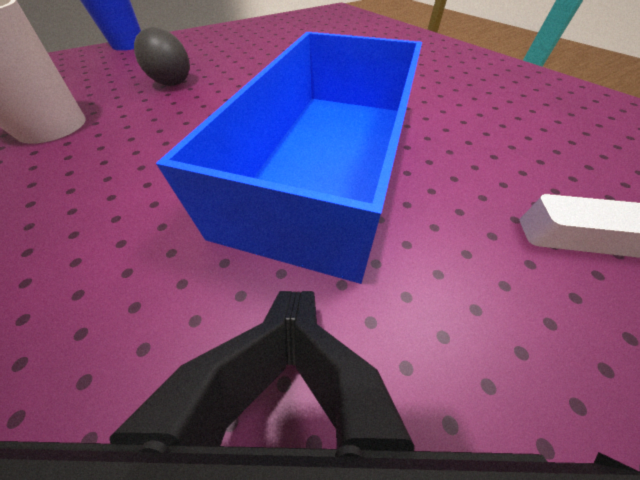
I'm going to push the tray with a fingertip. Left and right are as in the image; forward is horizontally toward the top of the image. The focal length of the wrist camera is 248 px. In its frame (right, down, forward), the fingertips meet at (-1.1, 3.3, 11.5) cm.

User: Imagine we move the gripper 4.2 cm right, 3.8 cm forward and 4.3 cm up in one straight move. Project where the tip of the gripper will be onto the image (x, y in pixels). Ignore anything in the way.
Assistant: (396, 183)

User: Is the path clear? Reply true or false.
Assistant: false
